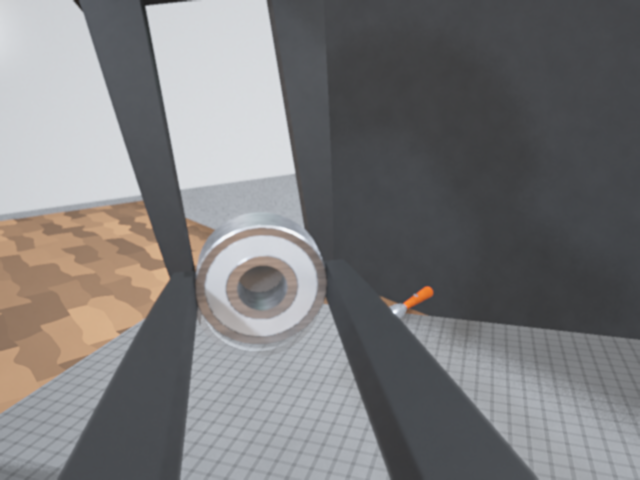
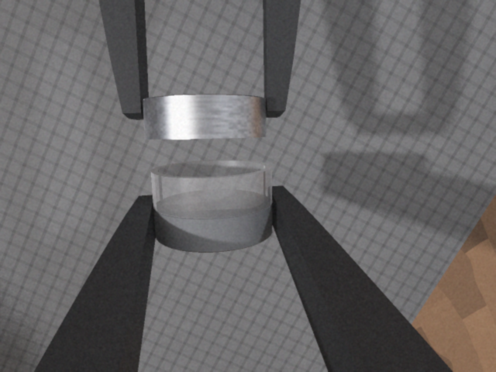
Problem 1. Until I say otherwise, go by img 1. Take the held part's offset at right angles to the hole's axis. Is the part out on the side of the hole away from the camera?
No
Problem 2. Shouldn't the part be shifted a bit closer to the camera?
No
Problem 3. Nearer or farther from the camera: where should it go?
farther
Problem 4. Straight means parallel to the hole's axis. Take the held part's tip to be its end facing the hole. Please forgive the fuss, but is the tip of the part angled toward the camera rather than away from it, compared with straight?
Yes
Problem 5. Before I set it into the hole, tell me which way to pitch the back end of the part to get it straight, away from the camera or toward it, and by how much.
Toward the camera by 4°
